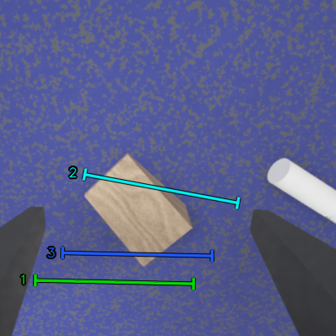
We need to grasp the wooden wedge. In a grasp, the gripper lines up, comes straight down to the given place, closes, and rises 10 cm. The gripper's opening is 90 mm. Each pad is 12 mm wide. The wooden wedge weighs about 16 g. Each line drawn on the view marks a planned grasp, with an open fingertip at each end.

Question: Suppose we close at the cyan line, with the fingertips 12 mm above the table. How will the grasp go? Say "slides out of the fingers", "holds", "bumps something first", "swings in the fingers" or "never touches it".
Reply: slides out of the fingers
